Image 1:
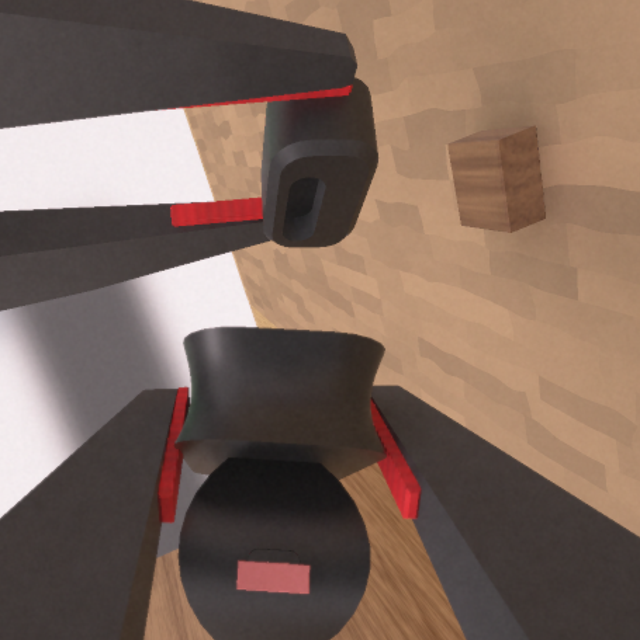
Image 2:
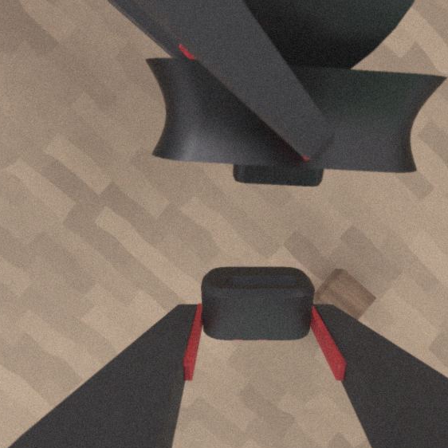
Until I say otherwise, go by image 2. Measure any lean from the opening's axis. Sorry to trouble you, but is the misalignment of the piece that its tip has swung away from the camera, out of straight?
Yes
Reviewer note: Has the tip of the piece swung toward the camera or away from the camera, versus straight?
The tip has swung 4° away from the camera.
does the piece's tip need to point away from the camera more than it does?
no
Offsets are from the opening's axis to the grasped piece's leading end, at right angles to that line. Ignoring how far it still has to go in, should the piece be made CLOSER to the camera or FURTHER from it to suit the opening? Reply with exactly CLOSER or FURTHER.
FURTHER
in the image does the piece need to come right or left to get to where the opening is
left
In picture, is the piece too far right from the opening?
Yes
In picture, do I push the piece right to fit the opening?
No
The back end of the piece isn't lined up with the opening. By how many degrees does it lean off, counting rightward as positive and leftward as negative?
+4°
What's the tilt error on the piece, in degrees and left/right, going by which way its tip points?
4° left
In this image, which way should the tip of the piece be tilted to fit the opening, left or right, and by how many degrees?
Right, 4 degrees
